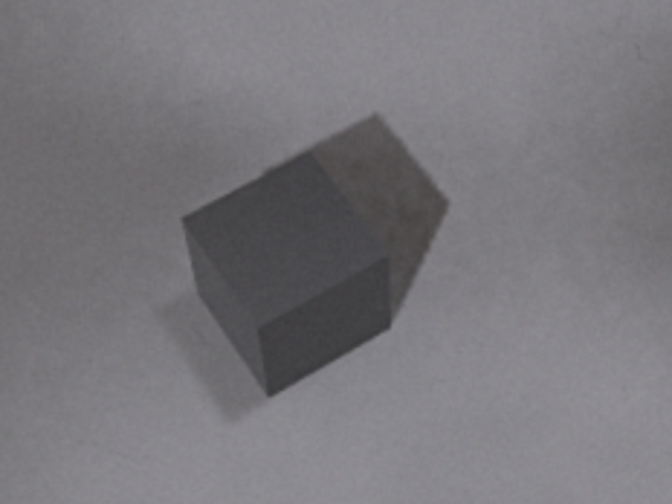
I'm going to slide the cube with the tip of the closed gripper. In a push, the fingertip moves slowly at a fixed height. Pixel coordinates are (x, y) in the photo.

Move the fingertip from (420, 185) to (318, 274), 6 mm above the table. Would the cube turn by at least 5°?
No.
